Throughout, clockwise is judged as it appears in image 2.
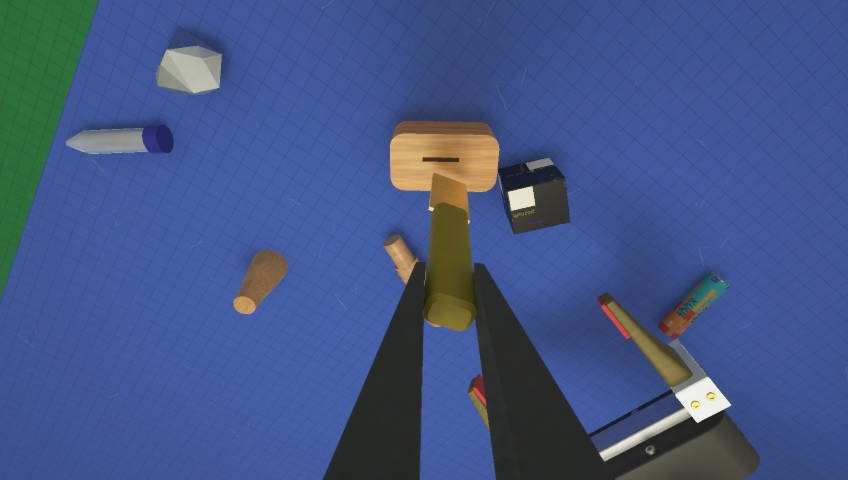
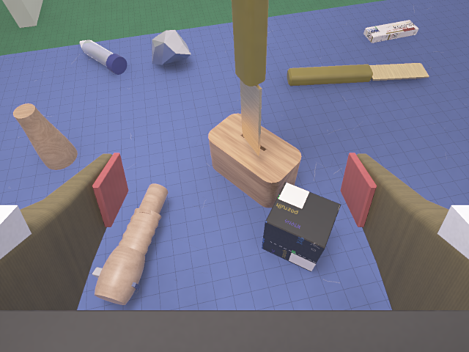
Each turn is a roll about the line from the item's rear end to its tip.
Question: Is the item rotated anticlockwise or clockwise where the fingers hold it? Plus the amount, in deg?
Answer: clockwise, 19°
